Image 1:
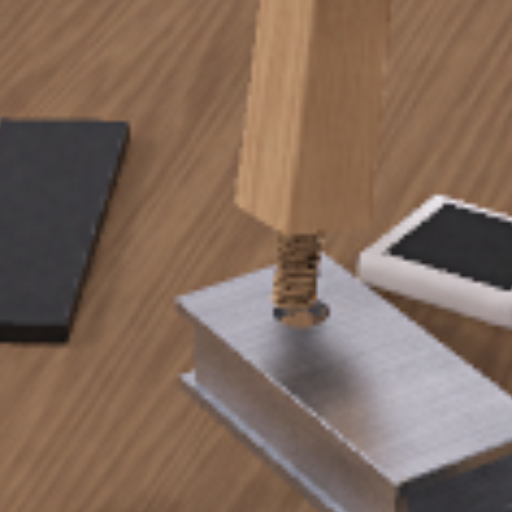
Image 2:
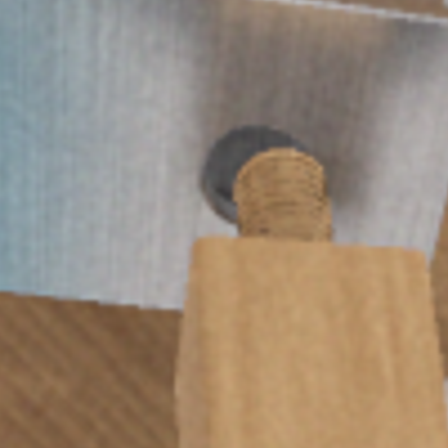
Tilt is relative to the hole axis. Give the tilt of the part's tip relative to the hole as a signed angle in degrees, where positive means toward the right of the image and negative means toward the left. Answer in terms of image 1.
-7.5°
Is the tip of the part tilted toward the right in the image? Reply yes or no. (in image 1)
no
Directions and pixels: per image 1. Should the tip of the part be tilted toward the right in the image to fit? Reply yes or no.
yes
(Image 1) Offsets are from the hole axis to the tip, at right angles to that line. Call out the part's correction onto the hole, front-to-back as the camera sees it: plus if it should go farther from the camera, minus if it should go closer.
-1.8 mm
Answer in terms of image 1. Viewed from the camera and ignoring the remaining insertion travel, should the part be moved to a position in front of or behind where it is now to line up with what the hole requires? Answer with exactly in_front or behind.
in_front
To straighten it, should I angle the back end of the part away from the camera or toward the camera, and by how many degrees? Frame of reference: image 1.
Toward the camera, 10.1 degrees
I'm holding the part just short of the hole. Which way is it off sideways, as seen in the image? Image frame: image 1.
Left.
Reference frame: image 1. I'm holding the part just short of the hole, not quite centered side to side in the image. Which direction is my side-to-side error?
Leftward.
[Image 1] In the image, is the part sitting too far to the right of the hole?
No
